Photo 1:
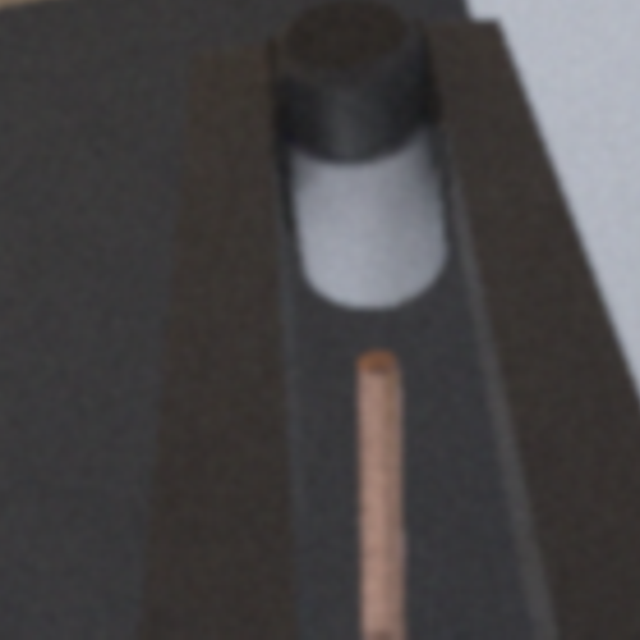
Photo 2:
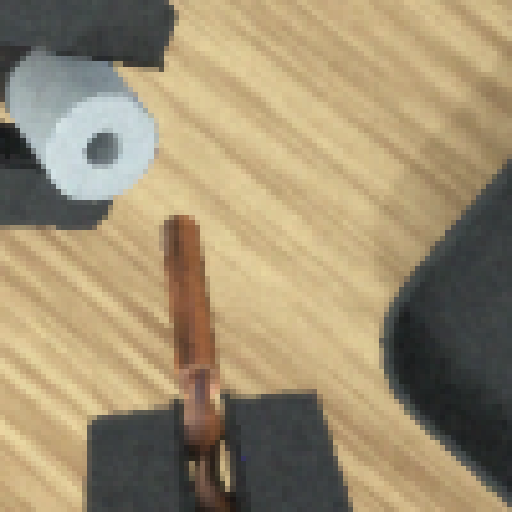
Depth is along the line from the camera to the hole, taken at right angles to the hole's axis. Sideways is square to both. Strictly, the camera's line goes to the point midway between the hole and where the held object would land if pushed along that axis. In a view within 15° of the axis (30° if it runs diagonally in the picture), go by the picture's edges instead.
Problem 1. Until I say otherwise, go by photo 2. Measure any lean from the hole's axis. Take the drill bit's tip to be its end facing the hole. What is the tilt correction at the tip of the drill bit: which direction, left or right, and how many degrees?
Left, 15°
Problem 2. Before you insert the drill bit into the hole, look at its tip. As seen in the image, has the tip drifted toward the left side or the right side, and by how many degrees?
The right side, 15 degrees
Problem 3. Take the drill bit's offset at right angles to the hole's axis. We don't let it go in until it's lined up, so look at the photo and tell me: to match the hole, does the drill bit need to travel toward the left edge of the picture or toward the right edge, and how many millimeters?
Toward the left edge, 1.4 mm
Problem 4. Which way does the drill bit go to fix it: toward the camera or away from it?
Toward the camera, 3.3 mm.
